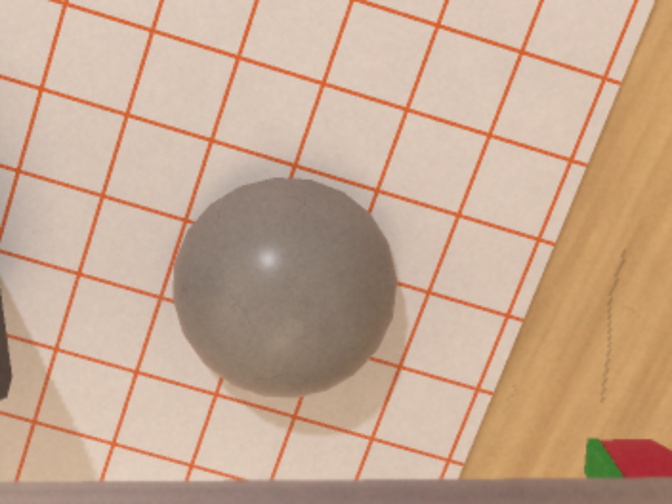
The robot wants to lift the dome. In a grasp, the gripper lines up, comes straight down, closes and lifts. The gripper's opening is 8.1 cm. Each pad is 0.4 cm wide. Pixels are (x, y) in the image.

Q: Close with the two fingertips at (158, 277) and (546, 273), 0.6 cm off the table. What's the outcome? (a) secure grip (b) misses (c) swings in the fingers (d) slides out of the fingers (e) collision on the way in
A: a
